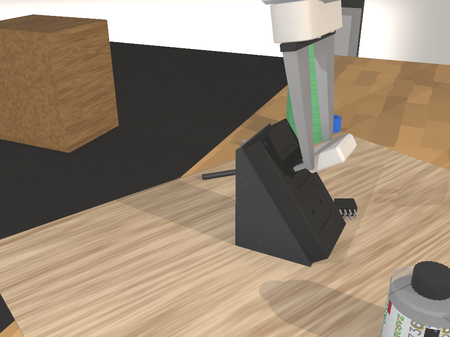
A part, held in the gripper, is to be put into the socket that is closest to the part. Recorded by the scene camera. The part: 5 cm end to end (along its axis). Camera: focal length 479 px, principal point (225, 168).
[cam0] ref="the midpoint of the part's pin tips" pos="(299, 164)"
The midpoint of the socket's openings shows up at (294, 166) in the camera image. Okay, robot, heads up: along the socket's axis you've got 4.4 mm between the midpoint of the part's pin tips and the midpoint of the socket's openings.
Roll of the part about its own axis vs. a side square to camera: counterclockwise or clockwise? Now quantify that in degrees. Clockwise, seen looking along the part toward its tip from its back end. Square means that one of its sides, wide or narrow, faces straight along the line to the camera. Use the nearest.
12° counterclockwise
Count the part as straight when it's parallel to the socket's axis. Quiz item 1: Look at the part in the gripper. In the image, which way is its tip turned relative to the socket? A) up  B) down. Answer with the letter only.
A
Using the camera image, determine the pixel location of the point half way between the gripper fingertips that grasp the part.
(319, 160)
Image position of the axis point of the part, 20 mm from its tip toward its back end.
(318, 157)
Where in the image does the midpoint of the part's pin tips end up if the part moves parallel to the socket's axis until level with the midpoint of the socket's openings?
(295, 166)
